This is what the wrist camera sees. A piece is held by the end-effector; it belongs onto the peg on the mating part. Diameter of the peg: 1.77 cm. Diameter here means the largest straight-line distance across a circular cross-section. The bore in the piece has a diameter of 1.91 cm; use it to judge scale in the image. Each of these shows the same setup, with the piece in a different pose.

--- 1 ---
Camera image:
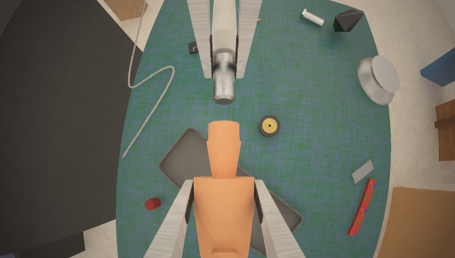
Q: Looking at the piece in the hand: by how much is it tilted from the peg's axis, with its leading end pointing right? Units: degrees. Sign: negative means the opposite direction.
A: 0.0

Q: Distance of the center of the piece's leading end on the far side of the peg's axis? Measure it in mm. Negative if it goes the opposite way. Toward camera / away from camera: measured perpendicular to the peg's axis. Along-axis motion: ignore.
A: 0
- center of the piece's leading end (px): (223, 124)

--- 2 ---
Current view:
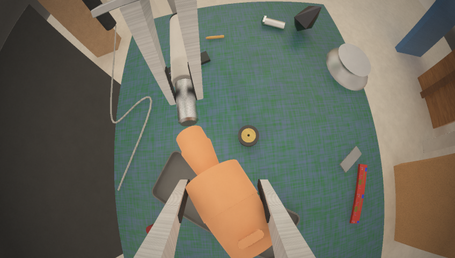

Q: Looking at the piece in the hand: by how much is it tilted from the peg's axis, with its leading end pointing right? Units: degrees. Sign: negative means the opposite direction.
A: -17.5
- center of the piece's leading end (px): (189, 134)
